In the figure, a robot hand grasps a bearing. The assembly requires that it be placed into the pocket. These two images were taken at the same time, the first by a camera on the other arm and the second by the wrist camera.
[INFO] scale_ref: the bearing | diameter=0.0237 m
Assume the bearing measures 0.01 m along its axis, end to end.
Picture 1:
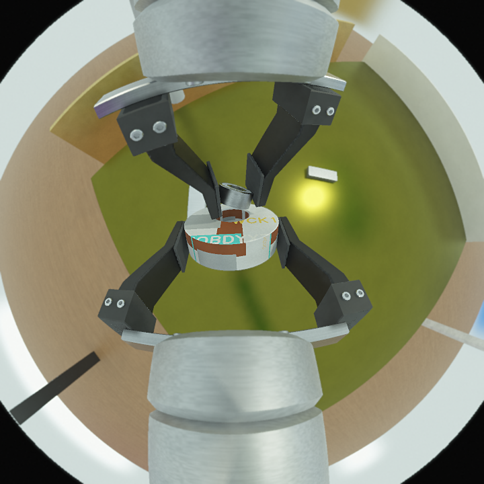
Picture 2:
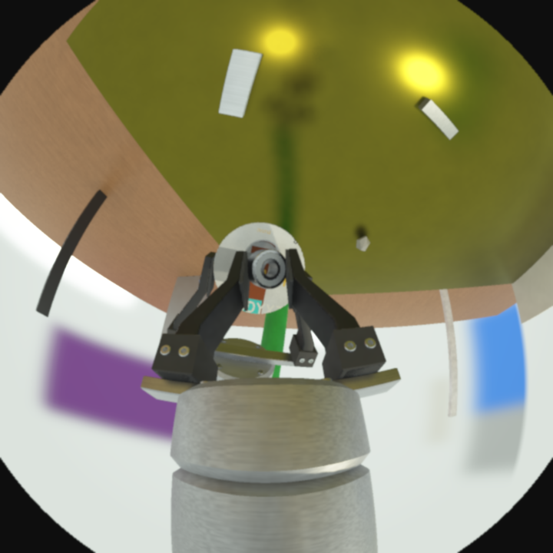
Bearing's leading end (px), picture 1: (232, 202)
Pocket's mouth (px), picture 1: (232, 214)
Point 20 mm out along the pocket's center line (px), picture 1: (230, 186)
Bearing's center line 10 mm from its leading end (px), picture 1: (236, 188)
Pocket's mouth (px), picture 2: (262, 258)
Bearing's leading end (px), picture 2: (263, 268)
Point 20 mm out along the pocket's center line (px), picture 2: (265, 259)
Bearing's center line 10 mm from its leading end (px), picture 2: (270, 269)
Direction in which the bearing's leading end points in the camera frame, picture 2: [-0.48, -0.10, 0.87]
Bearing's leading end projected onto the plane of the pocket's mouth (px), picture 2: (262, 266)
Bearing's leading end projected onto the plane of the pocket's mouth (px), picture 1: (232, 217)
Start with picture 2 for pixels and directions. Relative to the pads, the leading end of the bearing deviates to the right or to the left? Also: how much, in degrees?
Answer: Left, 27°
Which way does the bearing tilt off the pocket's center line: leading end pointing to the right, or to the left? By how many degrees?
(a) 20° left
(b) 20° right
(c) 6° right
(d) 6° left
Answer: a
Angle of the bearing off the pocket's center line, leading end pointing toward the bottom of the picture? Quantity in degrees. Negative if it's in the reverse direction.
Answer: 0
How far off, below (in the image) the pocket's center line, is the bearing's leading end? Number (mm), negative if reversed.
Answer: 5.7
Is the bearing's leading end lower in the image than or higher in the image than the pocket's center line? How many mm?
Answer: Lower, 5.7 mm
